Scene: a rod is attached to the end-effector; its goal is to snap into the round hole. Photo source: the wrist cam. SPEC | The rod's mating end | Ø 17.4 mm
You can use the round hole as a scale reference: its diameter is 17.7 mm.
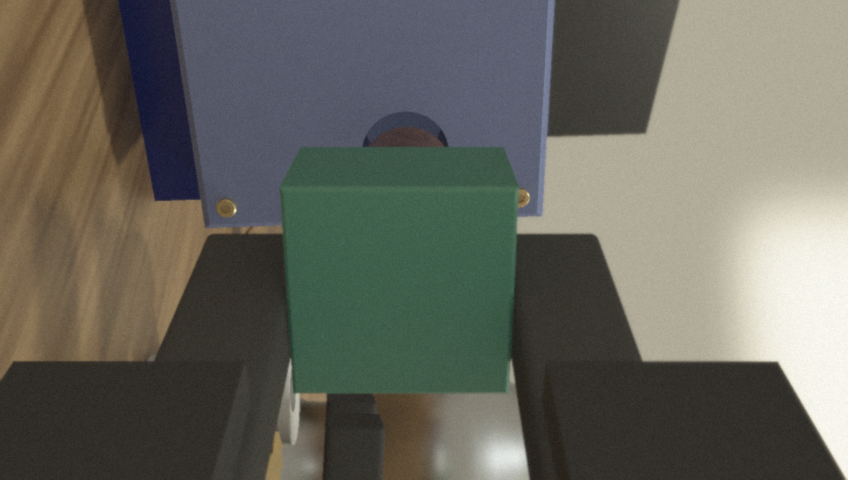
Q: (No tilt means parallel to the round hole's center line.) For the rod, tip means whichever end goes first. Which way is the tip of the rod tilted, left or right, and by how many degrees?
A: Right, 2.1 degrees

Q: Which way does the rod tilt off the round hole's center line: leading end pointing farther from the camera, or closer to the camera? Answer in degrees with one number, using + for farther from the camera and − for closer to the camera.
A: 5.8

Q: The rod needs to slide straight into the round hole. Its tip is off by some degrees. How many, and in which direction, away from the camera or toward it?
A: 5.8 degrees, away from the camera.

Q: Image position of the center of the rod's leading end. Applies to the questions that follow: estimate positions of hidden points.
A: x=406, y=168

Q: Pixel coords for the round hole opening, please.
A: x=405, y=153

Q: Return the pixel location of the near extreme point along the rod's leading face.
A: x=403, y=133

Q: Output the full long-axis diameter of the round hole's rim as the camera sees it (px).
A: 87

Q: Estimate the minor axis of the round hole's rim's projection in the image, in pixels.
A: 81

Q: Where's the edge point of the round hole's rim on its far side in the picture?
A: x=408, y=193

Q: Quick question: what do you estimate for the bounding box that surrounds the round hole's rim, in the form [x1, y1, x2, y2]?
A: [361, 111, 448, 193]

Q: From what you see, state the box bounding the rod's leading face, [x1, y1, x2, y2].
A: [370, 133, 442, 202]

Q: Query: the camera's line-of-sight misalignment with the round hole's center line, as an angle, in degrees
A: 20.9

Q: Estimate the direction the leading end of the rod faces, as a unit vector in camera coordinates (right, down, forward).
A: [0.00, -0.36, 0.93]

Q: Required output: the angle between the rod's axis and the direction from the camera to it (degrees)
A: 16.3

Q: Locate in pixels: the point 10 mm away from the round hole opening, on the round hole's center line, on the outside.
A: x=406, y=172

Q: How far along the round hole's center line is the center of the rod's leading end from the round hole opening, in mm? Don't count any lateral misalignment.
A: 9 mm

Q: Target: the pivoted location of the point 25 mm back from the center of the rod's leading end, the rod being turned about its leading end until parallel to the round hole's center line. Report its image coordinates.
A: x=411, y=225

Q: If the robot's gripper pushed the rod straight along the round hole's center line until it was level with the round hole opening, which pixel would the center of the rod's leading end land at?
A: x=405, y=152
